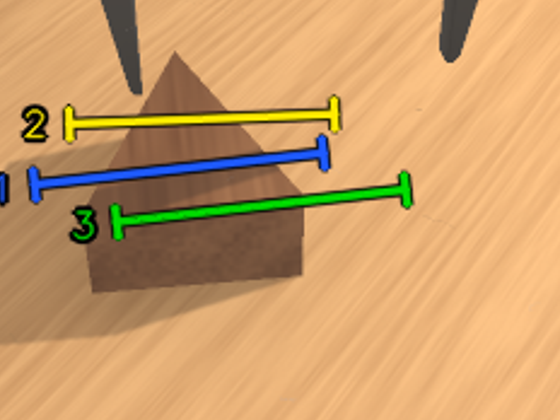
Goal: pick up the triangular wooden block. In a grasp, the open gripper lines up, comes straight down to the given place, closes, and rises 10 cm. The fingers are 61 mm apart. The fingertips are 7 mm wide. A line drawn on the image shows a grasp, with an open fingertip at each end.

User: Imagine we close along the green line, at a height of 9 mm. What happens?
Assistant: A finger hits the triangular wooden block on the way in.
